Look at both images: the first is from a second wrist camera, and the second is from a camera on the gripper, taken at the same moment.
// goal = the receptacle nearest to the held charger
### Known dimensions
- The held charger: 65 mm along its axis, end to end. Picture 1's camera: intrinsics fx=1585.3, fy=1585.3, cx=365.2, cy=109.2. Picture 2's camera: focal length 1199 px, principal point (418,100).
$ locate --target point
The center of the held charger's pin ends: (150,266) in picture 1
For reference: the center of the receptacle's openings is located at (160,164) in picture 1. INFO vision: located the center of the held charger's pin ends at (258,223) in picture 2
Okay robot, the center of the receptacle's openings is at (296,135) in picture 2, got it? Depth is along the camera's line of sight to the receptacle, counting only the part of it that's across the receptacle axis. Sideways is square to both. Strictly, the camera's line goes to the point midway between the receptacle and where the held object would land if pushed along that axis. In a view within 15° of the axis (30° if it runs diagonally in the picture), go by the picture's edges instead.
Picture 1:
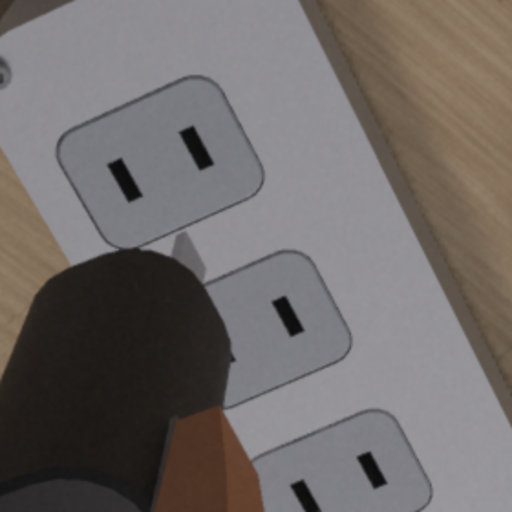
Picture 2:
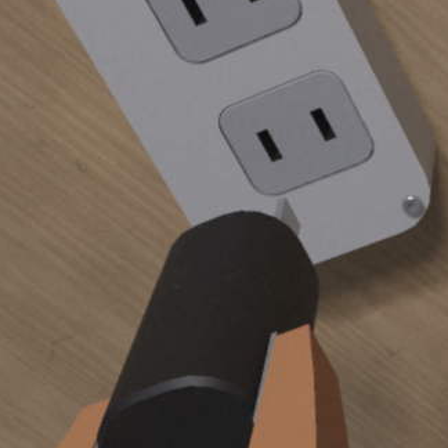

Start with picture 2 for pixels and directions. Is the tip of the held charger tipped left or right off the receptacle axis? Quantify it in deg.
left, 3 degrees

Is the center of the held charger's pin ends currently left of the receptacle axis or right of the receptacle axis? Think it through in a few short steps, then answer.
Tip at (258,223), receptacle at (296,135)
Gap along the axis ≈ 36.3 mm
Pushed straight in, it lands at (291,135)
Its miss has a component of 4.5 px left
Scale that way ≈ 4.79 px/mm
Offset = 4.5 / 4.79 = 0.9 mm
=> left

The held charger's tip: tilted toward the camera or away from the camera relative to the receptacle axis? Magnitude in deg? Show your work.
If it were straight, the held charger would be seen about 32° from end-on
It's seen about 30° from end-on
Its back end leans 32 - 30 = 2° toward the camera, so its tip points away from the camera
=> away, 2 degrees
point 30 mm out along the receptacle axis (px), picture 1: (146,247)
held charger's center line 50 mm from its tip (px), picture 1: (88,487)
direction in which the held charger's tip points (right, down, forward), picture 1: [0.01, -0.39, 0.92]
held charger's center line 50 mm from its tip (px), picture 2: (212,391)
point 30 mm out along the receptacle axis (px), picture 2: (270,206)
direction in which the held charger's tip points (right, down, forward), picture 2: [0.01, -0.39, 0.92]
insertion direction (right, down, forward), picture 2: [0.07, -0.41, 0.91]
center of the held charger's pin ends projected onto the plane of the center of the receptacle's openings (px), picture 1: (167,163)
